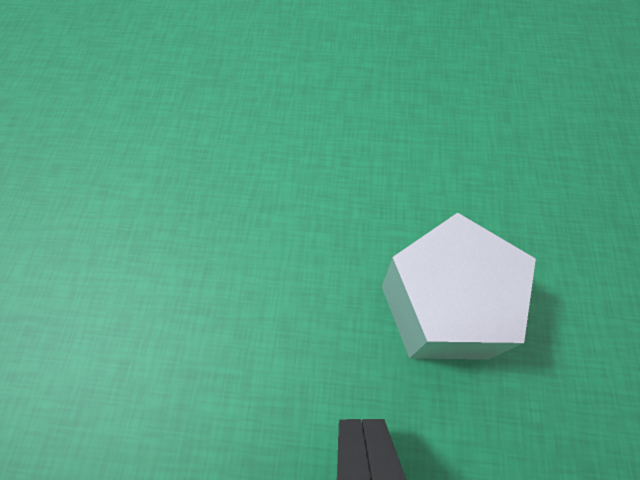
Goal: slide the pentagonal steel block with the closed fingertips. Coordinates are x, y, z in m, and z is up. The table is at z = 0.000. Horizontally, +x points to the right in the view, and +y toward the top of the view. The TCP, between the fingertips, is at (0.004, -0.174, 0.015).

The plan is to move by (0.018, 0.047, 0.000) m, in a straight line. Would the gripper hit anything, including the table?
Yes.

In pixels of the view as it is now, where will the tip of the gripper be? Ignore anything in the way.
(408, 279)

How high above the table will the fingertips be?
0.015 m

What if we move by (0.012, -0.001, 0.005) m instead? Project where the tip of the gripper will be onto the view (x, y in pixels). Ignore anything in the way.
(407, 441)

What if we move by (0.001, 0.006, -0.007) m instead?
(363, 412)

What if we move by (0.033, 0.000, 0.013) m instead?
(493, 435)
